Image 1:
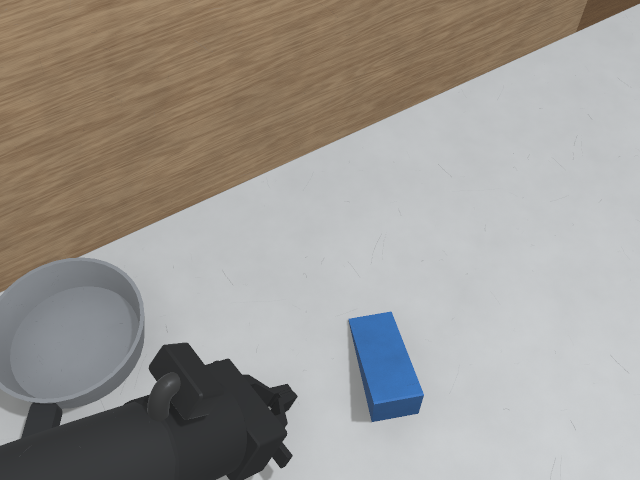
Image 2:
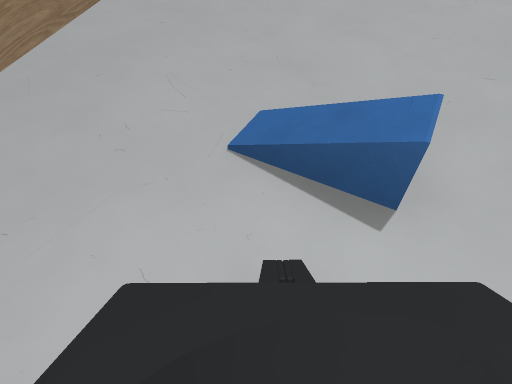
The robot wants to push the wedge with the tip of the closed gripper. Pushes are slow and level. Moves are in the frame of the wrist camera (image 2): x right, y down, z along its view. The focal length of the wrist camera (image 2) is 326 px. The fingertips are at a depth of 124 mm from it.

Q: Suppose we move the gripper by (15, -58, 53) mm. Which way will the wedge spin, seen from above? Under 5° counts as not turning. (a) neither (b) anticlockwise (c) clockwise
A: c
